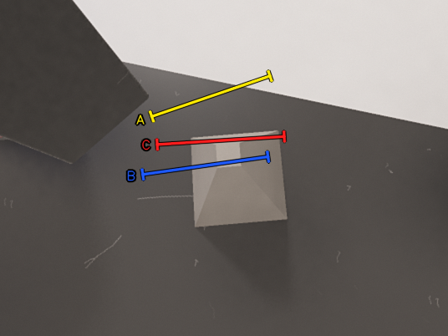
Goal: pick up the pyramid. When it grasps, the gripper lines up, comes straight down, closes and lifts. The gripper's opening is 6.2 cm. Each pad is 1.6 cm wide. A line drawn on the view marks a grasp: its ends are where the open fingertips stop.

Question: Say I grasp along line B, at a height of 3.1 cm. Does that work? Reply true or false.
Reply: true
